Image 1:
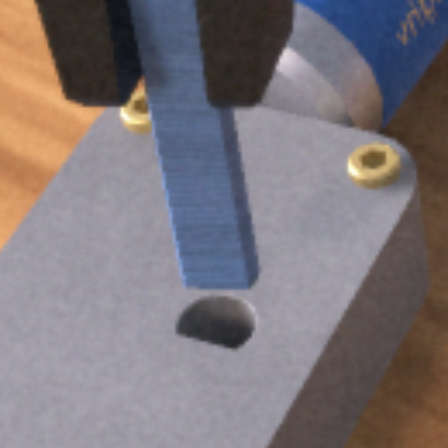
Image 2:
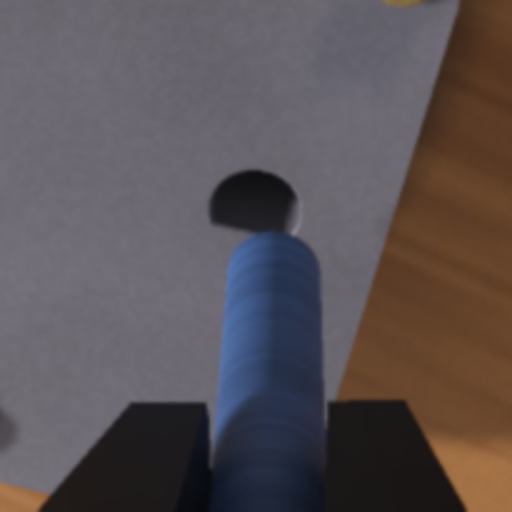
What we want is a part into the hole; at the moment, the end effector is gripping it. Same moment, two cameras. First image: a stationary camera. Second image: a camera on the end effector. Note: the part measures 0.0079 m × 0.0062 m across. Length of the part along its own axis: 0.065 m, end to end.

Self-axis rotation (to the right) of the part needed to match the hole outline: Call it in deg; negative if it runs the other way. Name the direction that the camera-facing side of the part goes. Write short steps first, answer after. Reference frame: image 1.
Across its tip, its midline runs from [183, 274] to [259, 276]
Matched to the hole, that would run from [187, 266] to [256, 284]
So it's rolled about 17° to the right
Answer: -17

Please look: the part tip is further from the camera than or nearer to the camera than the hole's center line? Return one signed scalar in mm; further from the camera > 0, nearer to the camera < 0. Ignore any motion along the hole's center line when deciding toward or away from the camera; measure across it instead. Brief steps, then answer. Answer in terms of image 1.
Image 1: tip at [221, 275], hole at [216, 324]
Image 2: tip at [274, 270], hole at [255, 210]
Let g be the gap along the axis, d the offset away from image 1's camera, and s the offset to the right in image 1
s ≈ 1.5 mm
In image 1 it looks 4.8 mm out along the axis: 0.68 g + 0.74 d = 4.8
In image 2 it looks 4.9 mm out along the axis: 0.53 g - 0.77 d - 0.35 s = 4.9
Solving: g = 8.4 mm, d = -1.3 mm
Answer: -1.3

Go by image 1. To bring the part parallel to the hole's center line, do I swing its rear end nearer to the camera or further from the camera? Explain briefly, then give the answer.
Tip at [221, 275]
30 mm back along its center line: [180, 51]
If it were straight, that would be at [175, 60]
The difference has a component of 7.9 px further from the camera
At about 7.01 px/mm, that's 7.9 / 7.01 = 1.1 mm
Its rear end leans asin(1.1 / 30) = 2° that way, so its tip points nearer to the camera
Answer: Nearer

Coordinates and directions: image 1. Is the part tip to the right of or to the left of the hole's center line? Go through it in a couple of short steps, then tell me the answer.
Tip at [221, 275], hole at [216, 324]
Gap along the axis ≈ 8.5 mm
Pushed straight in, it lands at [233, 329]
Its miss has a component of 14.8 px to the right
Scale that way ≈ 9.63 px/mm
Offset = 14.8 / 9.63 = 1.5 mm
Answer: Right
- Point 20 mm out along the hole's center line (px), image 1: [187, 192]
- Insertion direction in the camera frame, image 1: [0.03, 0.70, 0.71]
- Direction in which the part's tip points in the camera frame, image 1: [0.02, 0.73, 0.68]
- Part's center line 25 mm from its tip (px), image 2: [269, 468]
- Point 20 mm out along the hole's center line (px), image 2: [247, 349]
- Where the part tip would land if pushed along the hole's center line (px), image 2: [276, 216]

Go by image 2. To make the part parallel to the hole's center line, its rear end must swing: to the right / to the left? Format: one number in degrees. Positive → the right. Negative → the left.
0
